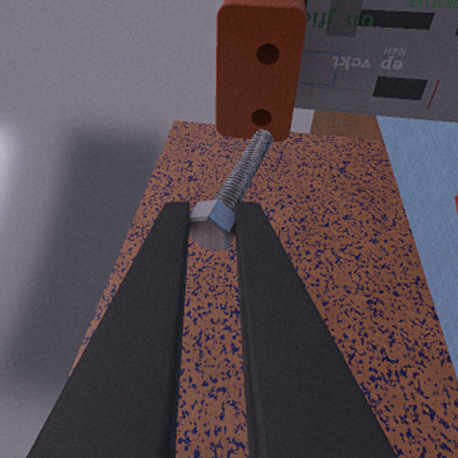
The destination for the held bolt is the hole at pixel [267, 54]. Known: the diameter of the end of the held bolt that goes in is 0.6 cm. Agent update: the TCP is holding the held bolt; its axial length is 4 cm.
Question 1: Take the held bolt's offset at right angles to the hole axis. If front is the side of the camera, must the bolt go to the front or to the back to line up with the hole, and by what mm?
To the front, 20.8 mm.

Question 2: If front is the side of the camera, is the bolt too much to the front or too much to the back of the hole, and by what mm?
Too much to the back, 20.8 mm.

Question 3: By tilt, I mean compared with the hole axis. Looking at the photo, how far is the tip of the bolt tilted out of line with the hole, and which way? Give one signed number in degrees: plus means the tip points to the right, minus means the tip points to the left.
15°

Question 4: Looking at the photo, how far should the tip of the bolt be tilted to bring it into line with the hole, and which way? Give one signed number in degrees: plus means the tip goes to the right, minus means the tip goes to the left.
-15°
